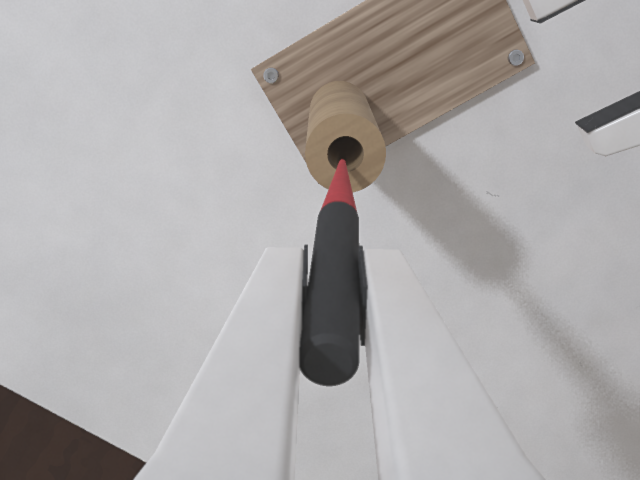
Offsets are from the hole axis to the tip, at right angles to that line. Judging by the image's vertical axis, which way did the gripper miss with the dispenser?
Down
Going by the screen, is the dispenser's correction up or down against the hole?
The correction is up on the screen.
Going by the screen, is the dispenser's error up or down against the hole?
The error is down on the screen.
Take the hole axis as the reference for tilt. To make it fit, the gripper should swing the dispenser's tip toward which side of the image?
Left
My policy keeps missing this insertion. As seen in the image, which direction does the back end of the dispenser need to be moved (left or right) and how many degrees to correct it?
Right, 3 degrees
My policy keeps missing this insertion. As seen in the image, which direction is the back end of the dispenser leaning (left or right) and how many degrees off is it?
Left, 3 degrees
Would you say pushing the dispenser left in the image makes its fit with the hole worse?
Yes
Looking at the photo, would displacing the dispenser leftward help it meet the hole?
No
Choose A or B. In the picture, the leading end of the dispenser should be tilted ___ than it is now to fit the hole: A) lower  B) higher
A
